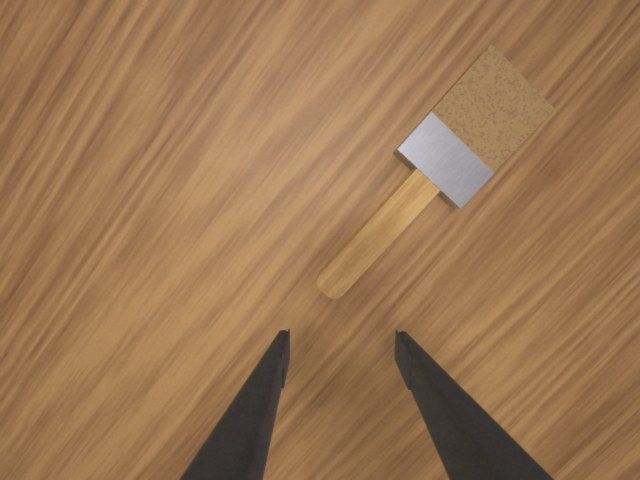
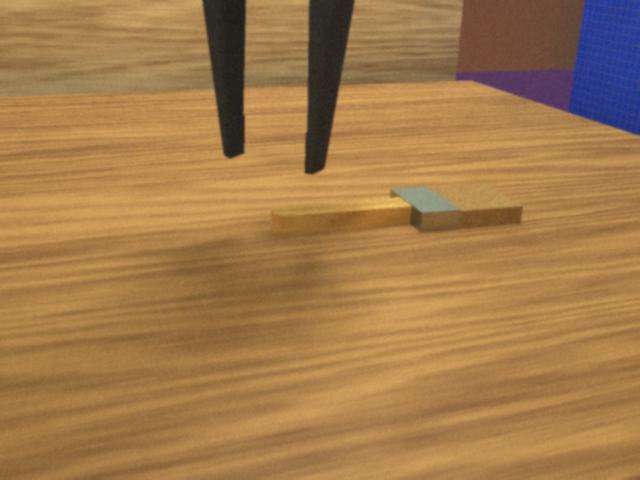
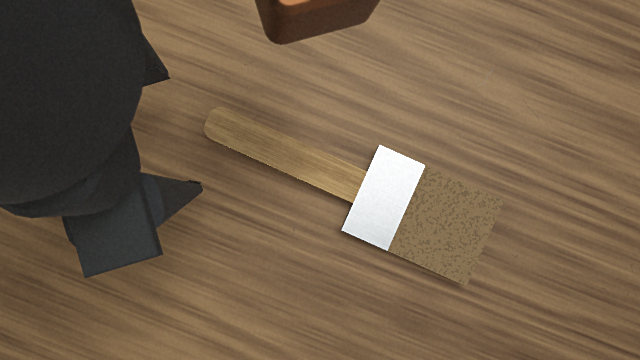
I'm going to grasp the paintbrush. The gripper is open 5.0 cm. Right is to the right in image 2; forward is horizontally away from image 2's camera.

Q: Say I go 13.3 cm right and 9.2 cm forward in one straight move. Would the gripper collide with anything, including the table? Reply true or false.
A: false
